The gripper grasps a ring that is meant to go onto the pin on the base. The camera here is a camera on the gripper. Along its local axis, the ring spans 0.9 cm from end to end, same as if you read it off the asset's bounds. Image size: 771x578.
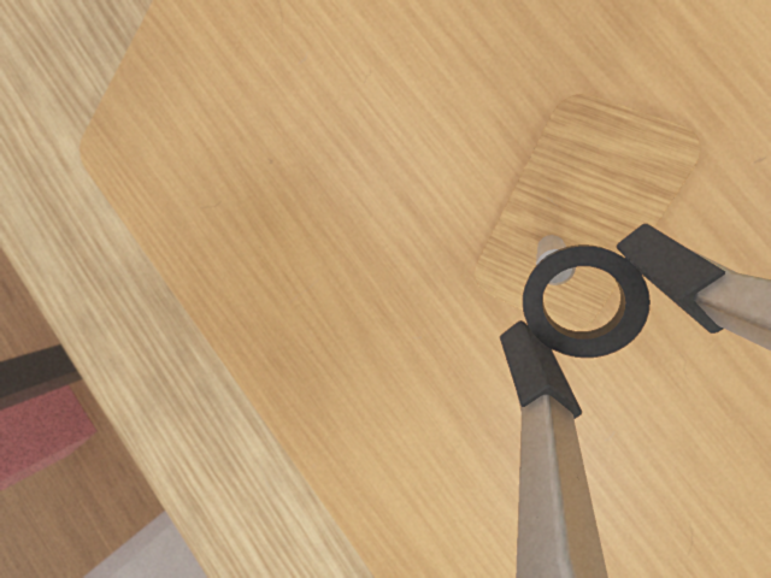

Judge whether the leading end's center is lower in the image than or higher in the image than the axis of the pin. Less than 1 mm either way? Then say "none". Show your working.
Leading end at (580, 297), pin at (555, 267)
Gap along the axis ≈ 1.0 mm
Pushed straight on, it lands at (580, 297)
Its miss has a component of 27.6 px down in the image
Scale that way ≈ 3.25 px/mm
Offset = 27.6 / 3.25 = 8.5 mm
Final answer: lower
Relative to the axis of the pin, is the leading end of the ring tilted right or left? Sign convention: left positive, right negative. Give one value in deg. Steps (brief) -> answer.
Leading end at (580, 297)
10 mm back along its center line: (582, 304)
If it were straight, that would be at (583, 305)
The difference has a component of 1.2 px left
At about 4.05 px/mm, that's 1.2 / 4.05 = 0.3 mm
Its rear end leans asin(0.3 / 10) = 2° that way, so its leading end points right
Final answer: -2
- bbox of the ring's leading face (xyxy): [524, 244, 642, 348]
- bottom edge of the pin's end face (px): (554, 282)
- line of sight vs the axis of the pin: 9 deg
